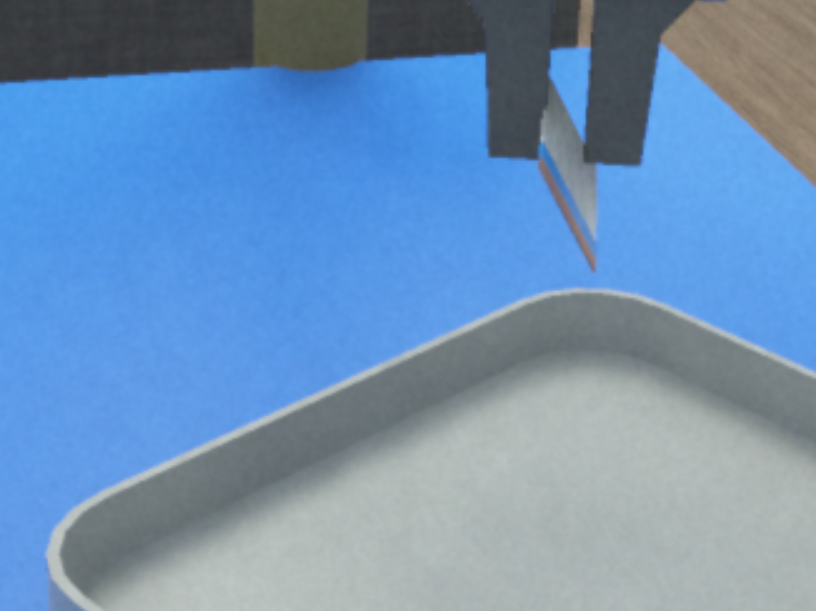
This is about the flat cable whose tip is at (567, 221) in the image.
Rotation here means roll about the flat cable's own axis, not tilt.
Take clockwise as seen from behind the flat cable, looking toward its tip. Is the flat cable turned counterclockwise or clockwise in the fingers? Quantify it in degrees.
28° clockwise
